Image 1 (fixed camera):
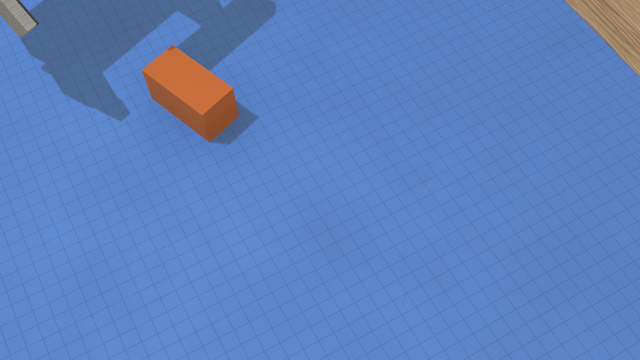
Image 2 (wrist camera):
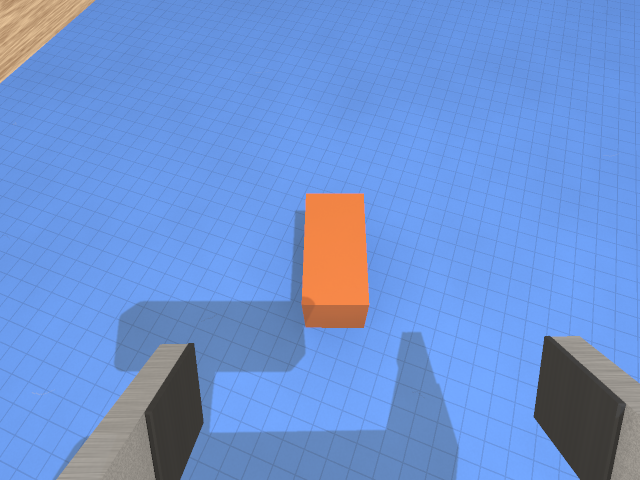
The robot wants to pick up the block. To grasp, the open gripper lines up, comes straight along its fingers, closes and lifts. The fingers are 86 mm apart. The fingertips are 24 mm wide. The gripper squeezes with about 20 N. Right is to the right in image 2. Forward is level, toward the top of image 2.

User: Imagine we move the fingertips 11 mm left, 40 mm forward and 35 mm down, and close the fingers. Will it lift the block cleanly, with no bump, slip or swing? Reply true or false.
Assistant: false
